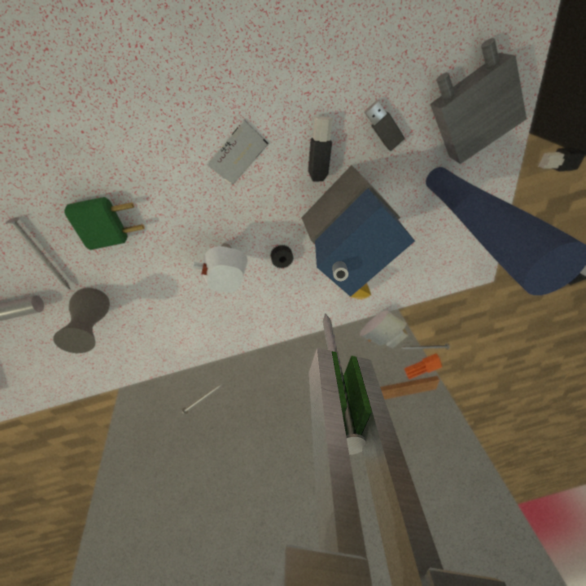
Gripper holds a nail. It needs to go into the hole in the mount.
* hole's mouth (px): (340, 274)
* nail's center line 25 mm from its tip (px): (332, 348)
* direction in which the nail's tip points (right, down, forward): [-0.05, -0.52, 0.85]
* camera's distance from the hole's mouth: 22.0 cm
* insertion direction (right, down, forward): [0.02, -0.48, 0.88]
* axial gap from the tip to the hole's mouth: 56.3 mm
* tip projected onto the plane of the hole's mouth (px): (320, 265)
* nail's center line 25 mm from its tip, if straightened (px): (328, 345)
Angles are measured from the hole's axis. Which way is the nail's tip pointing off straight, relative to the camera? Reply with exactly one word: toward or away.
toward
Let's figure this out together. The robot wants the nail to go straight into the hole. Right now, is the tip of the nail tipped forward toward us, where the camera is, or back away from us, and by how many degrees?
Forward toward us, 4 degrees.
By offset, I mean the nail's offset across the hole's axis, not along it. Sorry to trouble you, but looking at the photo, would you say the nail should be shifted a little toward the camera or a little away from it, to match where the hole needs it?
away
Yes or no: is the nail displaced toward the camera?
Yes
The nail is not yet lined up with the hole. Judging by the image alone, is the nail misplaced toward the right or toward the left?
Toward the left
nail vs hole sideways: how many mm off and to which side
11.6 mm, left
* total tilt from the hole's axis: 5°
